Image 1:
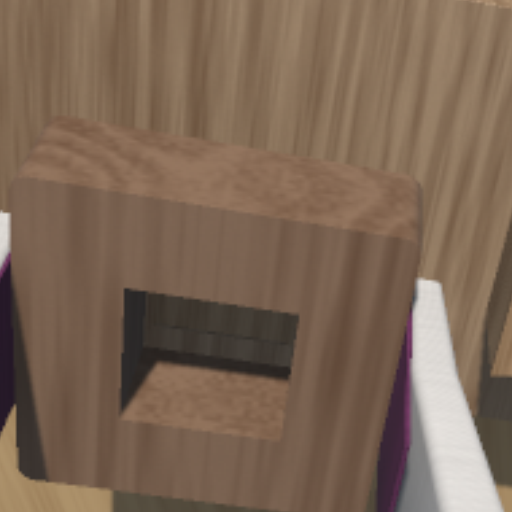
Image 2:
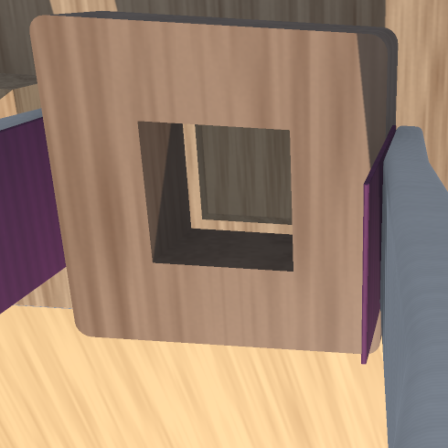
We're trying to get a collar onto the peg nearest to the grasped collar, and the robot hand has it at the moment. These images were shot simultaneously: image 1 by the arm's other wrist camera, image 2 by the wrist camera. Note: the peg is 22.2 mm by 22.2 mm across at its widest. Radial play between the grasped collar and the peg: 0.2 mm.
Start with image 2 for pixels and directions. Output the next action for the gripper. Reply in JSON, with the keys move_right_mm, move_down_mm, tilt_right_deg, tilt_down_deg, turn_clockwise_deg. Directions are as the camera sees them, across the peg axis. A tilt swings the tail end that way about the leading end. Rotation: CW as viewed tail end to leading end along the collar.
{"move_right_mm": 0.0, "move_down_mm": 0.2, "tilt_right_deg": 0, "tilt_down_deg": 0, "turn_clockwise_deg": 0}
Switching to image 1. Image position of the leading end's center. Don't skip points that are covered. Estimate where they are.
(224, 297)
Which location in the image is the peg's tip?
(226, 285)
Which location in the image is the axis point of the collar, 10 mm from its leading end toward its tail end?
(214, 337)
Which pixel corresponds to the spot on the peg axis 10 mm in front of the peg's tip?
(217, 323)
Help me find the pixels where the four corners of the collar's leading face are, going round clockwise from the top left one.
(45, 111), (424, 176), (367, 446), (48, 403)
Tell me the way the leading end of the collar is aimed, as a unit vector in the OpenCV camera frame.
[-0.03, -0.60, 0.80]
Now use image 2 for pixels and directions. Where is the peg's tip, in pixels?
(255, 168)
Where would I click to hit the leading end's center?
(250, 171)
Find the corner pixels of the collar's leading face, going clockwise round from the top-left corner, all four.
(87, 9), (398, 27), (390, 310), (123, 294)
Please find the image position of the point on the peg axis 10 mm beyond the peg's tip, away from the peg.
(238, 182)
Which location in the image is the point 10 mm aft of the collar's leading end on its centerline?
(232, 186)
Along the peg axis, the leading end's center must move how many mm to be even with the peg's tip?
3 mm
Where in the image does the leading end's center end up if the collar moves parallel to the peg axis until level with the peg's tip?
(254, 167)
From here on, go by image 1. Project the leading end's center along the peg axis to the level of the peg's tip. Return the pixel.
(226, 286)
